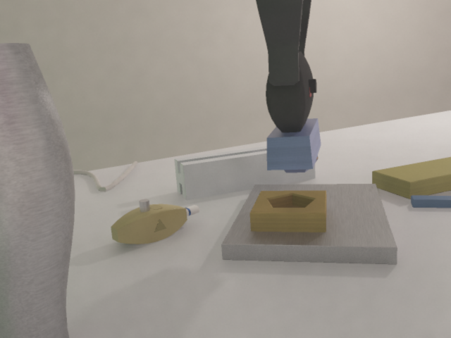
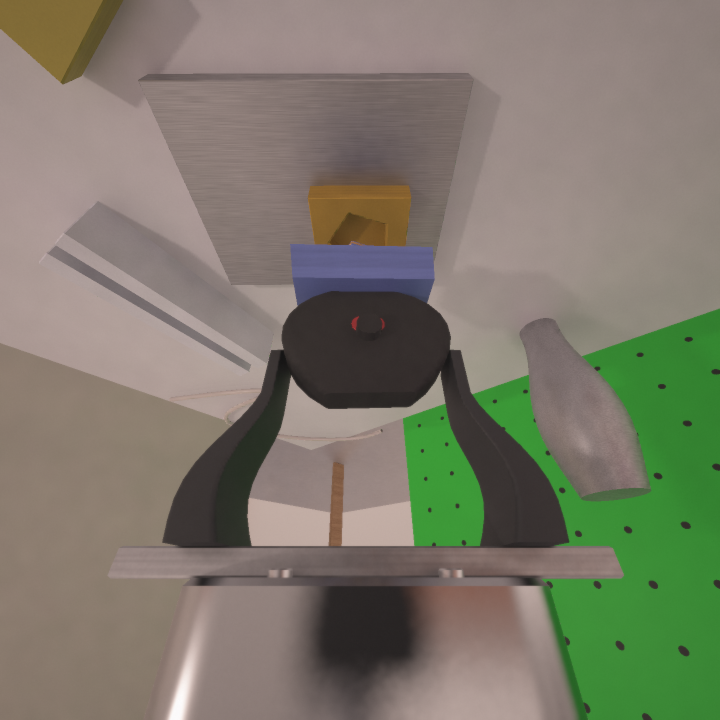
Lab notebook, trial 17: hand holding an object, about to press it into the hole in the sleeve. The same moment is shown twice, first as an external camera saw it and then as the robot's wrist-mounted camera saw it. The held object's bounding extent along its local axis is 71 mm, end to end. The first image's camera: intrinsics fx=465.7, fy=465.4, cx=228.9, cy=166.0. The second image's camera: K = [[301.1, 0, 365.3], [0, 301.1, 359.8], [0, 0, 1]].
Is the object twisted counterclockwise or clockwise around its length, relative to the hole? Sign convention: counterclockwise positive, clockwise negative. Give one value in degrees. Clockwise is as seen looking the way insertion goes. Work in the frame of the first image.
-3

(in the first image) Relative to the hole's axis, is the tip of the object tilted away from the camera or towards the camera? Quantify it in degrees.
Away, 2°

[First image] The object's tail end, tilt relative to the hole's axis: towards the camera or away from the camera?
Towards

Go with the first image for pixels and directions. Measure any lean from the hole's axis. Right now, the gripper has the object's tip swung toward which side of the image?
Right
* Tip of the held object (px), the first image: (297, 169)
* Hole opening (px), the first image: (290, 200)
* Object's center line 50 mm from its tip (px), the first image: (291, 89)
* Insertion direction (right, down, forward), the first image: [0.07, 0.97, 0.23]
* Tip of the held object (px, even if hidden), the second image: (360, 259)
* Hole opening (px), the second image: (360, 243)
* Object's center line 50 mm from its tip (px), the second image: (366, 348)
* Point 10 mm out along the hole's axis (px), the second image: (360, 255)
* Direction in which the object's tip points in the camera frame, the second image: [-0.05, -0.82, 0.56]
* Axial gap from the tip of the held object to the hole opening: 20.9 mm
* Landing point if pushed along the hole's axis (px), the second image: (360, 234)
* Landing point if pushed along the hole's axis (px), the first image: (298, 200)

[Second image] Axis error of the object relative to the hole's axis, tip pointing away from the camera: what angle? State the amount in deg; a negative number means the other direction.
-2
